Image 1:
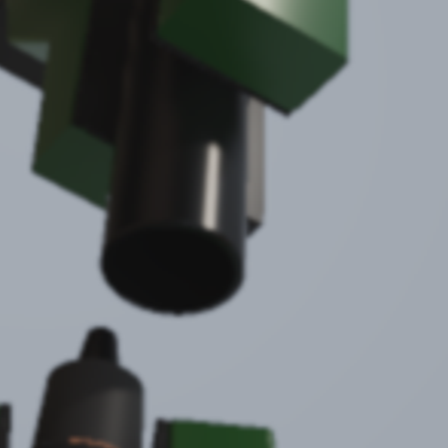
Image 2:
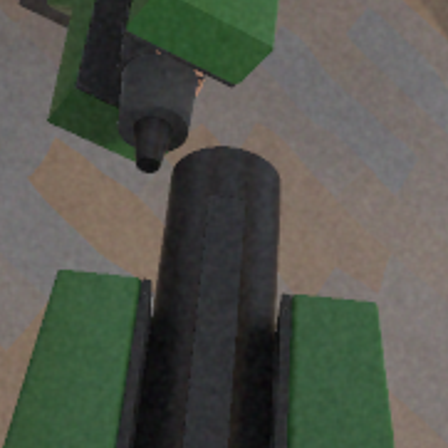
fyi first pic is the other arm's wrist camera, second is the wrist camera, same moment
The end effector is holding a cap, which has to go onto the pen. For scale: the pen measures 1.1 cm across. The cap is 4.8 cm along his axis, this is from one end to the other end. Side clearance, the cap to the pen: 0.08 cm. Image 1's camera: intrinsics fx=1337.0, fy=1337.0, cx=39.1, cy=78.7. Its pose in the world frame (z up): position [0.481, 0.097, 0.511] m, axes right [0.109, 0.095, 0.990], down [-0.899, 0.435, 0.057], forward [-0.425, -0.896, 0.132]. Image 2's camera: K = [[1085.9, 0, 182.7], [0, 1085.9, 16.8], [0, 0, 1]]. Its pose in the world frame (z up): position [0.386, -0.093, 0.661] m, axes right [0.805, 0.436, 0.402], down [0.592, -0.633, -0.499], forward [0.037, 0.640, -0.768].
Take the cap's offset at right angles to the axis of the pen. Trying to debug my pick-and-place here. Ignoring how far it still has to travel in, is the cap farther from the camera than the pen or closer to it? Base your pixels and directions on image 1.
Closer
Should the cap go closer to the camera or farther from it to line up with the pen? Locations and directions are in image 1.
Farther
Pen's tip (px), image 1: (102, 336)
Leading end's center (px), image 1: (171, 271)
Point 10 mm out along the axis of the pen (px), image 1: (111, 261)
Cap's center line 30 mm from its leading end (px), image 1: (186, 74)
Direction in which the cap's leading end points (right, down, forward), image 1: [-0.13, 0.66, -0.74]
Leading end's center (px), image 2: (226, 181)
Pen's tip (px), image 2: (148, 165)
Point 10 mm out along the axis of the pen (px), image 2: (139, 226)
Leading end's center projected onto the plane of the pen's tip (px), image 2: (227, 166)
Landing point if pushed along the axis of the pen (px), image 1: (170, 290)
